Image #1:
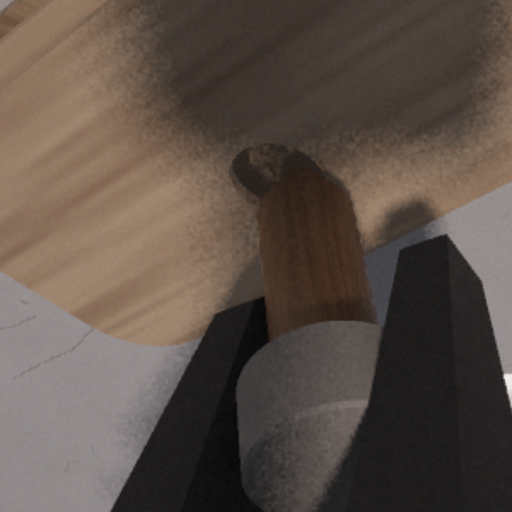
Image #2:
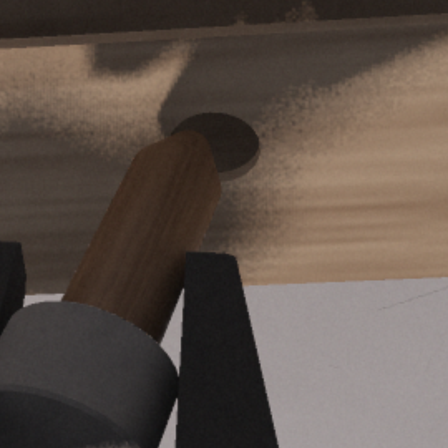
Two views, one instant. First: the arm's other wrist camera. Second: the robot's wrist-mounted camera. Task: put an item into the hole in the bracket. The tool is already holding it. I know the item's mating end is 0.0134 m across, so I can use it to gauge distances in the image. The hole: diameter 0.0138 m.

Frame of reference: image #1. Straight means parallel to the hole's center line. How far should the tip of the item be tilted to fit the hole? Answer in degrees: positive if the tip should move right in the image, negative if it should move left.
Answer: +11°

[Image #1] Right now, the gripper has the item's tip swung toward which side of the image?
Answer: Left

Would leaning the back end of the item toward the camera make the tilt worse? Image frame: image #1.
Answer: Yes

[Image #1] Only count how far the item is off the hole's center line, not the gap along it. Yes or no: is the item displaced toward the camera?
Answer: Yes

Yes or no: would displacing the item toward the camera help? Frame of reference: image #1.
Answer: No

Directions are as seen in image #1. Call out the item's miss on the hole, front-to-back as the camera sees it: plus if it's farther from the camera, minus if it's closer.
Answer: -1 mm

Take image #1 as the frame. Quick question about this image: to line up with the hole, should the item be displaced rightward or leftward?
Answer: It should be displaced leftward.
